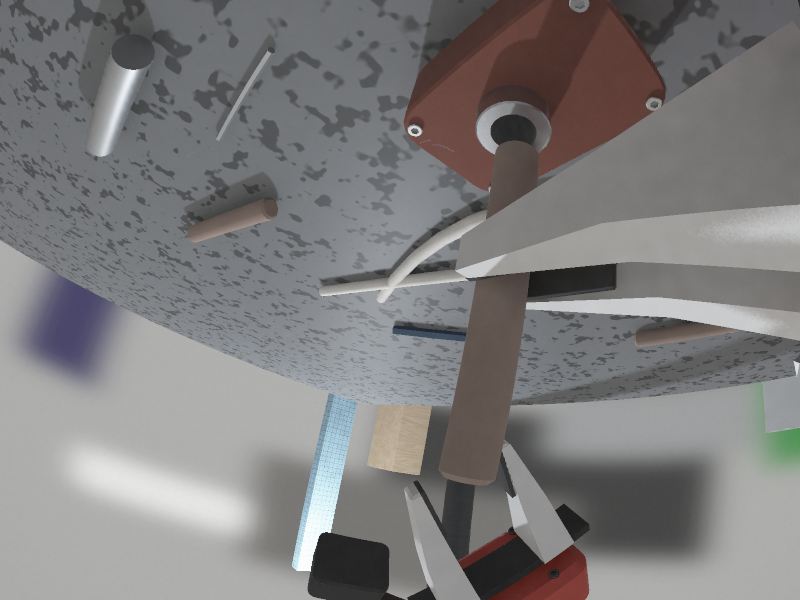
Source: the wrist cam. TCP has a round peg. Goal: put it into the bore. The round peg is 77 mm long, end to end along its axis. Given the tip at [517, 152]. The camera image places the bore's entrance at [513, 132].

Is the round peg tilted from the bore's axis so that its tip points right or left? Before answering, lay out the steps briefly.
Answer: Tip at [517, 152]
50 mm back along its center line: [492, 346]
If it were straight, that would be at [509, 339]
The difference has a component of 17.3 px left
At about 5.15 px/mm, that's 17.3 / 5.15 = 3.4 mm
Its tail end leans asin(3.4 / 50) = 4° that way, so its tip points right
So: Right

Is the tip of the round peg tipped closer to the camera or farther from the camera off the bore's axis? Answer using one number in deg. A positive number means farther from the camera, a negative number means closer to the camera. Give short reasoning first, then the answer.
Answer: If it were straight, the round peg would be seen about 42° from end-on
It's seen about 48° from end-on
Its tail end leans 48 - 42 = 6° farther from the camera, so its tip points closer to the camera
So: -6

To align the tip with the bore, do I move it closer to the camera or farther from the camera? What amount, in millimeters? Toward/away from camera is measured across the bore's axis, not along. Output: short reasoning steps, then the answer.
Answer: Tip at [517, 152], bore at [513, 132]
Gap along the axis ≈ 0.7 mm
Pushed straight in, it lands at [517, 150]
Its miss has a component of 17.4 px farther from the camera
Scale that way ≈ 2.98 px/mm
Offset = 17.4 / 2.98 = 5.8 mm
So: 5.8 mm closer

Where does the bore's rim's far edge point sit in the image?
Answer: [513, 149]

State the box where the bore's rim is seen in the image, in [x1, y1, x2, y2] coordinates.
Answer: [490, 114, 536, 149]

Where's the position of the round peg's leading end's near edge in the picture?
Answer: [517, 140]

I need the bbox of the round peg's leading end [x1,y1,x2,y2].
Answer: [500, 140, 534, 163]

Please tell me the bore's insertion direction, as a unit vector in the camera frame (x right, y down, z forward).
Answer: [0.18, -0.89, 0.42]

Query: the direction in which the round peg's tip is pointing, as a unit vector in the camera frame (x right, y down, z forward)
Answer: [0.22, -0.93, 0.30]

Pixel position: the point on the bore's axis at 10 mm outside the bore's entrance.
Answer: [513, 160]

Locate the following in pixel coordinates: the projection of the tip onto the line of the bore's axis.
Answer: [513, 134]
